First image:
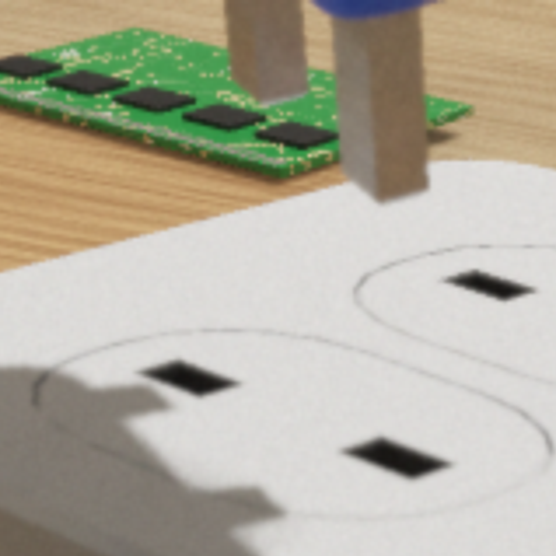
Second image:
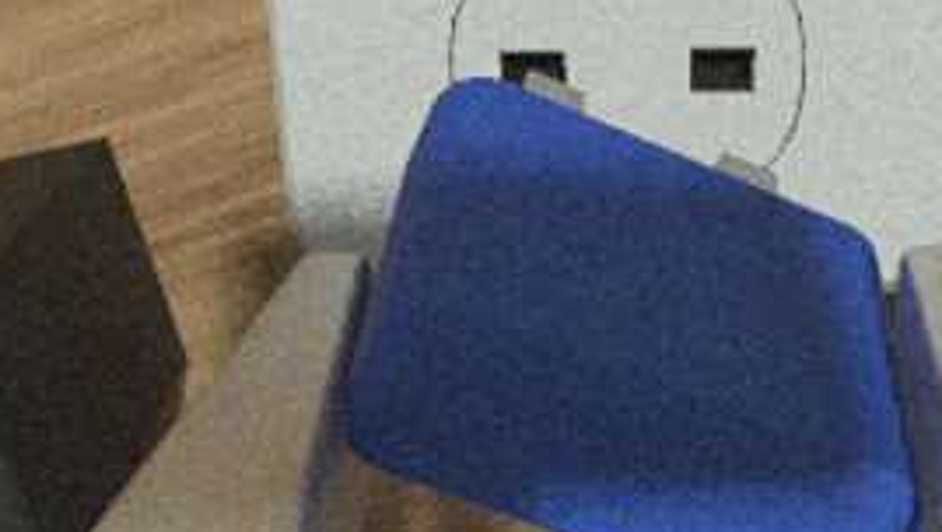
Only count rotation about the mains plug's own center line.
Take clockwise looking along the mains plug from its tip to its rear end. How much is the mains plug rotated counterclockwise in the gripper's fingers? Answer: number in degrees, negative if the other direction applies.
25
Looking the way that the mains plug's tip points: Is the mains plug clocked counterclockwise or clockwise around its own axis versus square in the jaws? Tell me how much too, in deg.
Clockwise, 25°
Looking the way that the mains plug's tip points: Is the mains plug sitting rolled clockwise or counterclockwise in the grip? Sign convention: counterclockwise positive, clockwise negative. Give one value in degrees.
-25
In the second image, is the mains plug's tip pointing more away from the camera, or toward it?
Away
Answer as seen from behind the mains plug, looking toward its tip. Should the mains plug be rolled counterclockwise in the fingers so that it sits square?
Yes
